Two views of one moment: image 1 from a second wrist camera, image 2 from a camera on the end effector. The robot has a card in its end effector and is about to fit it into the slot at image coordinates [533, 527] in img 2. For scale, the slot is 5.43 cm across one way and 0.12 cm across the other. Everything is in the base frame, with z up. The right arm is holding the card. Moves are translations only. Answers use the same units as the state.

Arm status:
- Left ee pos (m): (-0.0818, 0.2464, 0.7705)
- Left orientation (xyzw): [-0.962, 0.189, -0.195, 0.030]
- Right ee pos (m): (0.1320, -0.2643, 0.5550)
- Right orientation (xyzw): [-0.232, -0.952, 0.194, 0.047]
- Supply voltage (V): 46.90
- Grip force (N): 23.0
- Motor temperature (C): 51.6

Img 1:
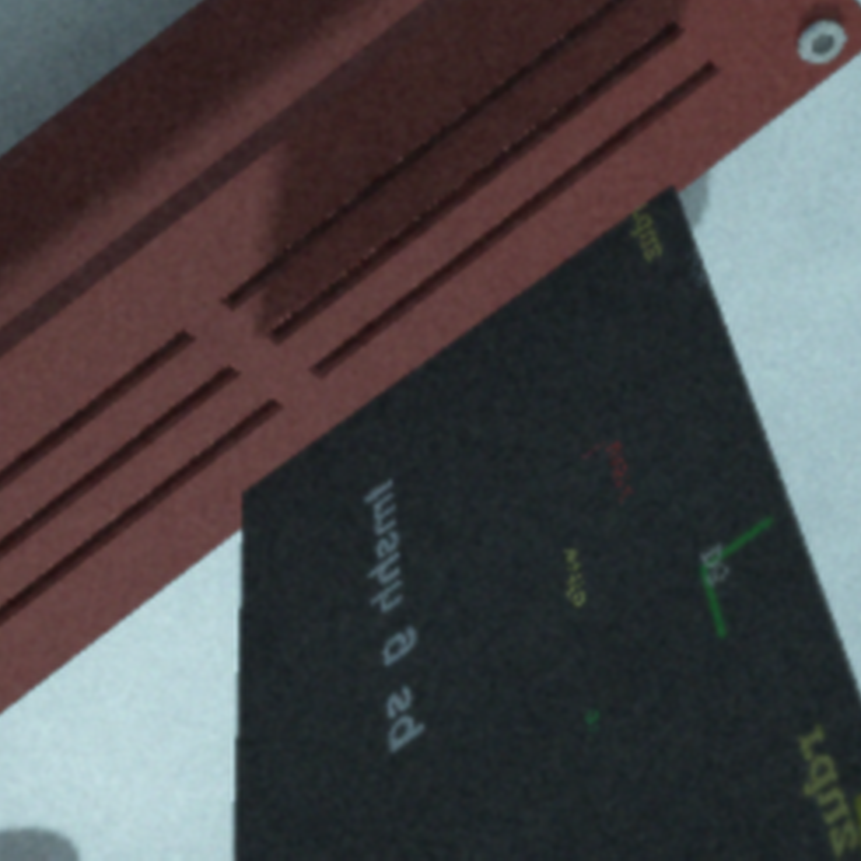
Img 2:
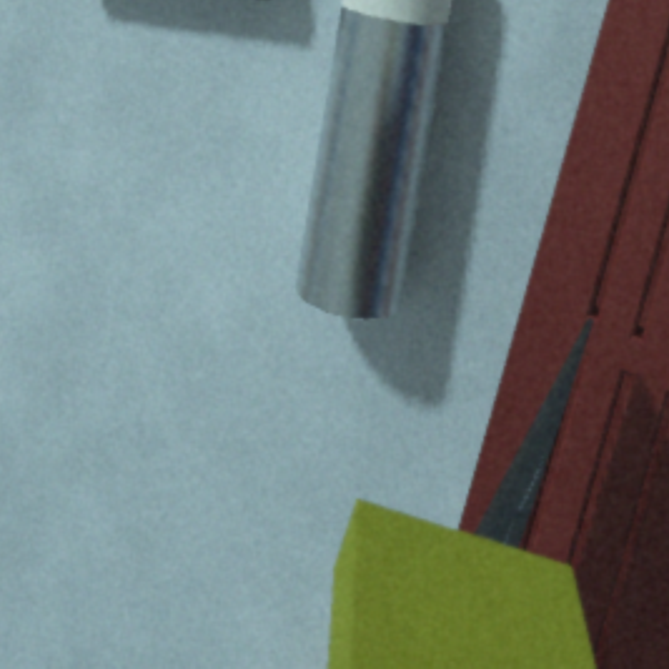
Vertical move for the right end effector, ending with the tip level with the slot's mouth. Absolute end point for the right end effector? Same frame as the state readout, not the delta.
(0.1320, -0.2643, 0.5458)

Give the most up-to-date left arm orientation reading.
[-0.962, 0.189, -0.195, 0.030]
